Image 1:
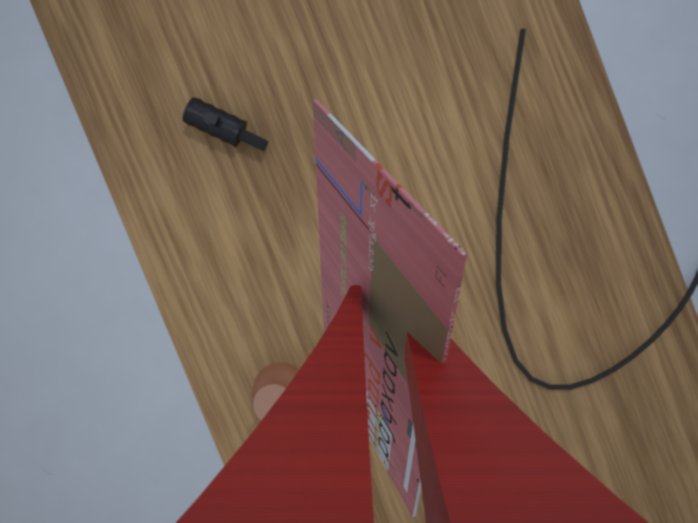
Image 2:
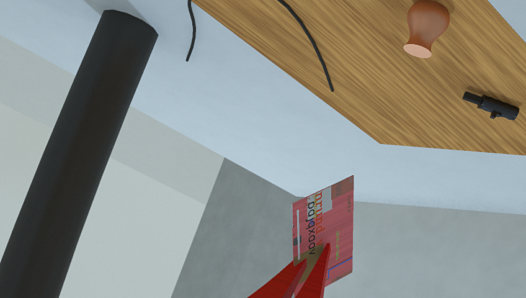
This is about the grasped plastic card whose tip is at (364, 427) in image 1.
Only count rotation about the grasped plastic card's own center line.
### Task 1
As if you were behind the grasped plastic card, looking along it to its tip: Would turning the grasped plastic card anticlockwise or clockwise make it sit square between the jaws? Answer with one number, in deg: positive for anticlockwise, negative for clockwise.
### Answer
-25
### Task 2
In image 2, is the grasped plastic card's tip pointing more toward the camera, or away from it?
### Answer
Toward
